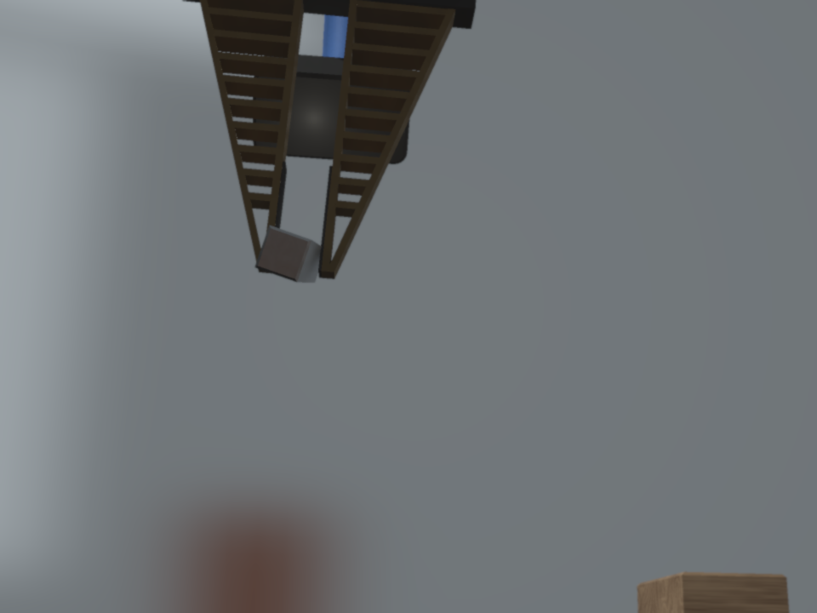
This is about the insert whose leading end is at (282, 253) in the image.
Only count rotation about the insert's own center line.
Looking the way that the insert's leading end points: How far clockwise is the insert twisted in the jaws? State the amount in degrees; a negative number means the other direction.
-14
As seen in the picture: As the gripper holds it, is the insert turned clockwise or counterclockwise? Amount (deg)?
clockwise, 14°
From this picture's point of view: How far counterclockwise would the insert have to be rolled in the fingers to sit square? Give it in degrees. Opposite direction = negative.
14
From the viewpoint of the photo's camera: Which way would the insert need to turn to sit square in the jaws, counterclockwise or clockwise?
counterclockwise
